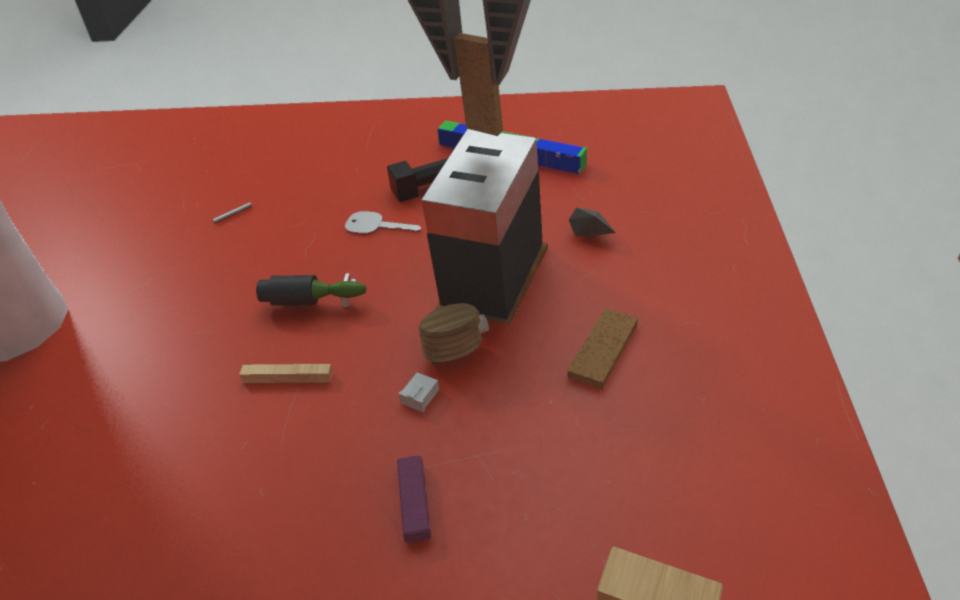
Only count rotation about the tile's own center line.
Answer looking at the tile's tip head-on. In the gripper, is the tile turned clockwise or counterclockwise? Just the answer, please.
Counterclockwise
